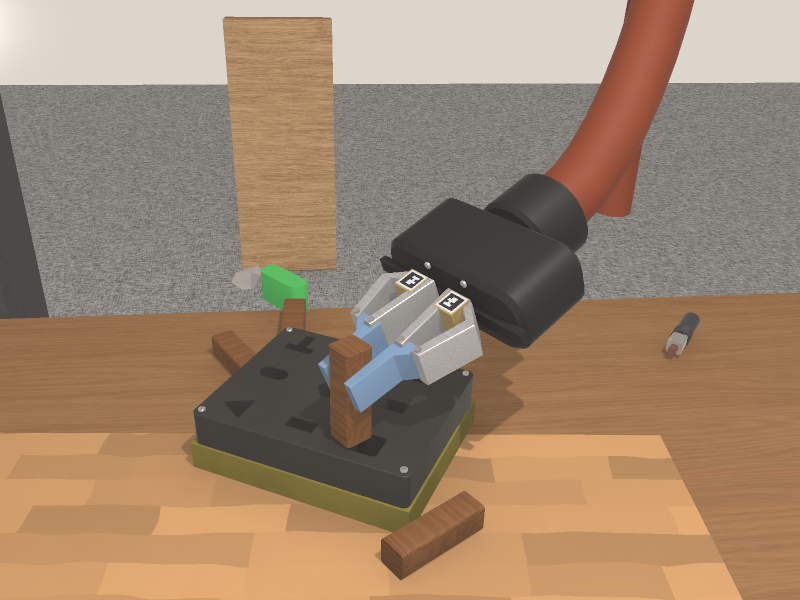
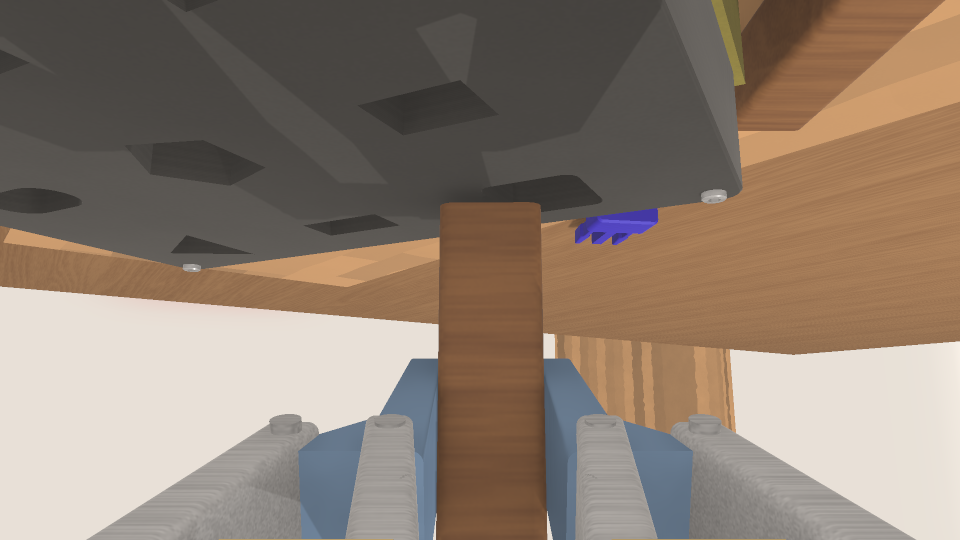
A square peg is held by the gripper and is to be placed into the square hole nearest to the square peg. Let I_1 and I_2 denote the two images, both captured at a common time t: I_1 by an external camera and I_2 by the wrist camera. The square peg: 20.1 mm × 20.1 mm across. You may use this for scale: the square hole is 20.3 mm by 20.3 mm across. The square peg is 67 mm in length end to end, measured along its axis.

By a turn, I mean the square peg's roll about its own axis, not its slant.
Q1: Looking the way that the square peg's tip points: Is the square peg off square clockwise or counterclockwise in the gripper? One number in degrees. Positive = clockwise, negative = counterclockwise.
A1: -1

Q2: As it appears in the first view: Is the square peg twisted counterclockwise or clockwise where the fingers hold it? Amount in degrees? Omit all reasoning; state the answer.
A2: Counterclockwise, 1 degree
